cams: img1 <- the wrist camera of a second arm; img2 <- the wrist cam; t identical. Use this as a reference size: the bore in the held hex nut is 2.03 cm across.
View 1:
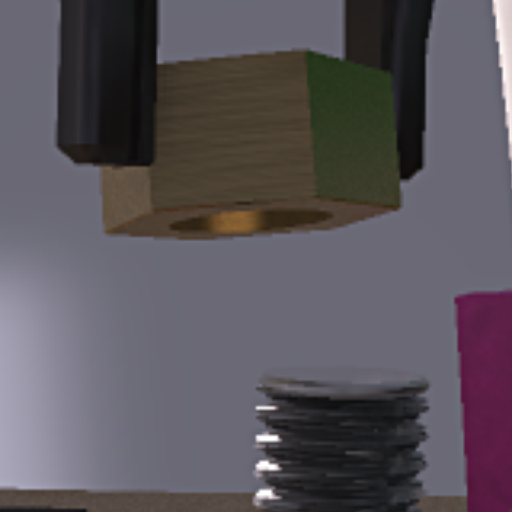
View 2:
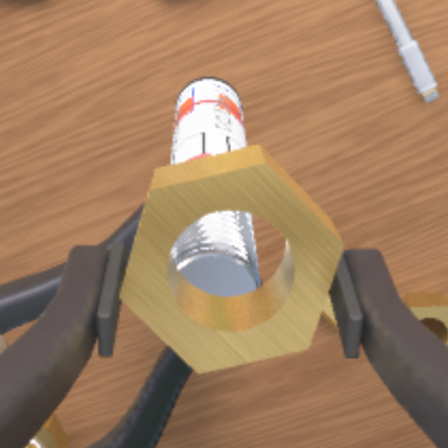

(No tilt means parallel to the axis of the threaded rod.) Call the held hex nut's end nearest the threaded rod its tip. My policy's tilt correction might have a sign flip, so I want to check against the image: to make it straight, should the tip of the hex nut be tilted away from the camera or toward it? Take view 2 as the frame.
The tip should be tilted toward the camera.
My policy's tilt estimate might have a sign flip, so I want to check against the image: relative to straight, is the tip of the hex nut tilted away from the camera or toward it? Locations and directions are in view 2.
The tip is tilted away from the camera.
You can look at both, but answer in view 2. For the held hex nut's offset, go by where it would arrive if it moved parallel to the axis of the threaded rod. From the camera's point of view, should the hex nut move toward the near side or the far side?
Toward the far side.
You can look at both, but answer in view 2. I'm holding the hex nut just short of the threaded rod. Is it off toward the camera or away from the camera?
It's off toward the camera.
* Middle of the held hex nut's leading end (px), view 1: [251, 221]
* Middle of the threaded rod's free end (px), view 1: [343, 374]
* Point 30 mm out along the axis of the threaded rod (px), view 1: [351, 104]
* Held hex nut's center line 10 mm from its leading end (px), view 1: [245, 141]
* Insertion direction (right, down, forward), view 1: [-0.03, 0.99, 0.11]
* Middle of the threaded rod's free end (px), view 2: [212, 296]
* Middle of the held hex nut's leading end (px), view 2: [228, 242]
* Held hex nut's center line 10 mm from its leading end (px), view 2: [230, 259]
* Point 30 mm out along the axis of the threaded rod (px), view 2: [214, 378]
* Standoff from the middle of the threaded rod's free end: 16.8 mm
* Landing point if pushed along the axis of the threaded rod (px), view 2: [226, 205]
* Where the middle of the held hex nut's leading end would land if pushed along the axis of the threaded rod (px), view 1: [247, 358]
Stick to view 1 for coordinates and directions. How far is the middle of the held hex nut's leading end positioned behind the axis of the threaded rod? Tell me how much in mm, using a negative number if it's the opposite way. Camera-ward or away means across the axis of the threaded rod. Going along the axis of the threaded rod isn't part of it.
+16.6
